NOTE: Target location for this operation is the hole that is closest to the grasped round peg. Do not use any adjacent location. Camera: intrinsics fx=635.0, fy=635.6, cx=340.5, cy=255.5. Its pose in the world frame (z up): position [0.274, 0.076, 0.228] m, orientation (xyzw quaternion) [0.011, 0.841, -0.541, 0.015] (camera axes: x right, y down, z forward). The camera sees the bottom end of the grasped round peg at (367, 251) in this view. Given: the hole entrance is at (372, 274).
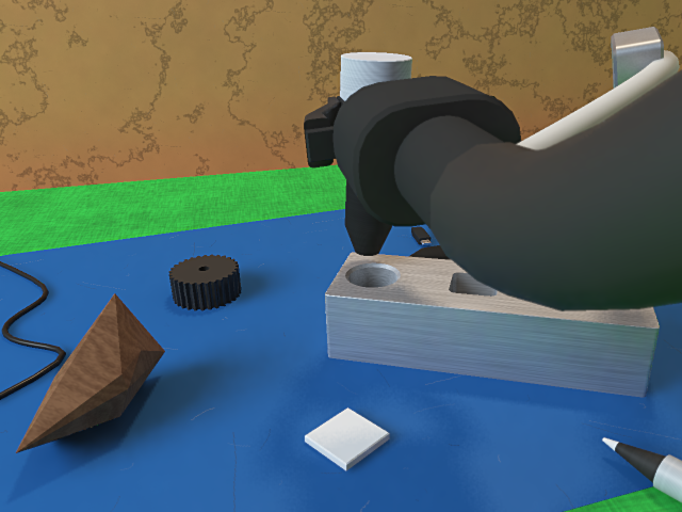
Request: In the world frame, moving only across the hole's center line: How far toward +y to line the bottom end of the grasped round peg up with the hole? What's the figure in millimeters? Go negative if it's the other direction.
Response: 18
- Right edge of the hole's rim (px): (397, 274)
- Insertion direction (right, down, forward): [0.04, 0.91, 0.41]
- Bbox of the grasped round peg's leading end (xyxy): [354, 246, 379, 256]
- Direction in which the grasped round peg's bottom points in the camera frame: [-0.03, 0.91, 0.40]
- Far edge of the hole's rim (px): (372, 264)
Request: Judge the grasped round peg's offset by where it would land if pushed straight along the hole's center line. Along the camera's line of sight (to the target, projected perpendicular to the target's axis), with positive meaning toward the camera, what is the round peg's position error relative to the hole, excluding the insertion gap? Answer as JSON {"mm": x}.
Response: {"mm": -18}
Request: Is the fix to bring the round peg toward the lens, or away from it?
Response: Toward the lens, 18 mm.
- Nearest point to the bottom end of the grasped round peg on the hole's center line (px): (372, 262)
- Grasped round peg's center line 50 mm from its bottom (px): (370, 179)
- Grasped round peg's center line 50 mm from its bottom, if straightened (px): (365, 179)
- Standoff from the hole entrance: 9 mm
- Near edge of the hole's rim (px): (373, 286)
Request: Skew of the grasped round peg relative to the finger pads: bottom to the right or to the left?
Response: Left
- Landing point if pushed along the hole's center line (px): (367, 263)
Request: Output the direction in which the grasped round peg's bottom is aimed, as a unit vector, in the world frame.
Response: [0.06, 0.01, -1.00]
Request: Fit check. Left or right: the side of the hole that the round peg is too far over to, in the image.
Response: Left
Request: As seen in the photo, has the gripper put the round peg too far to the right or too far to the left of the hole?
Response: It has put it too far to the left.
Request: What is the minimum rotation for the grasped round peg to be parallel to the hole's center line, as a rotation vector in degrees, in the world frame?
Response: [-1, 4, 0]
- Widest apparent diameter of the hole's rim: 49 px
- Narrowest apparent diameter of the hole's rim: 22 px
